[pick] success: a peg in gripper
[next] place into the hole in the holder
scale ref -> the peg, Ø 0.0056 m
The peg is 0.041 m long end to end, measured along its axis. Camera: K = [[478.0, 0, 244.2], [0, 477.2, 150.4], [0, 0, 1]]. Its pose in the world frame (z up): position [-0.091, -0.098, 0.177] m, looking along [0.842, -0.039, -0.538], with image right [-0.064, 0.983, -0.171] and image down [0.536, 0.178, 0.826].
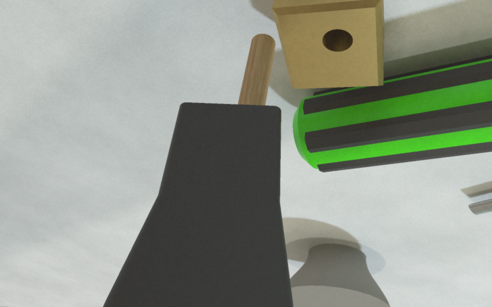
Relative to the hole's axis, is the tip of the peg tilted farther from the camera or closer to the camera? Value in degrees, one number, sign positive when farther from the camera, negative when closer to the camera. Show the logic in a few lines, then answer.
If it were straight, the peg would be seen about 45° from end-on
It's seen about 40° from end-on
Its back end leans 45 - 40 = 5° closer to the camera, so its tip points farther from the camera
Answer: 5
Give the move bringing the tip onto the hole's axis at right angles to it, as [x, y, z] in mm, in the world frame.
[-3.2, 16.3, 0.0]
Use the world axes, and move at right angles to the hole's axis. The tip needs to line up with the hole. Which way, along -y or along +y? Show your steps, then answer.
Move right ≈ 16.4 mm, along [-0.05, 1.00, 0.00]
Move farther from the camera ≈ -2.4 mm, along [1.00, 0.05, 0.00]
y: 16.4 × 1.0 + -2.4 × 0.05 = 16.3 mm
Answer: +y
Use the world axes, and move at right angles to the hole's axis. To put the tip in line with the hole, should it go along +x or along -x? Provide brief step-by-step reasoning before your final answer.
Move right ≈ 16.4 mm, along [-0.05, 1.00, 0.00]
Move farther from the camera ≈ -2.4 mm, along [1.00, 0.05, 0.00]
x: 16.4 × -0.05 + -2.4 × 1.0 = -3.2 mm
Answer: -x
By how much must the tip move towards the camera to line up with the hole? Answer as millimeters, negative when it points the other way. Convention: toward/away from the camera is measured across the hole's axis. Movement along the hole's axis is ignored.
2.4
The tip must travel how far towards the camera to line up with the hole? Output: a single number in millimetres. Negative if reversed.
2.4
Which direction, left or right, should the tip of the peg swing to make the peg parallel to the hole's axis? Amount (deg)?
right, 1 deg
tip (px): x=263, y=43
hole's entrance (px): x=337, y=40
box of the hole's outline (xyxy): [322, 29, 352, 51]
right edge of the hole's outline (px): x=352, y=42
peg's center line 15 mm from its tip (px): x=254, y=89
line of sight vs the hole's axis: 43 deg
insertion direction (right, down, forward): [0.17, -0.83, 0.54]
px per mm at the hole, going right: 4.5
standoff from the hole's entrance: 1.5 mm
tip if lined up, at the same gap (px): x=337, y=45
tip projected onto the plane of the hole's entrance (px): x=264, y=38
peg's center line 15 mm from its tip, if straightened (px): x=252, y=93
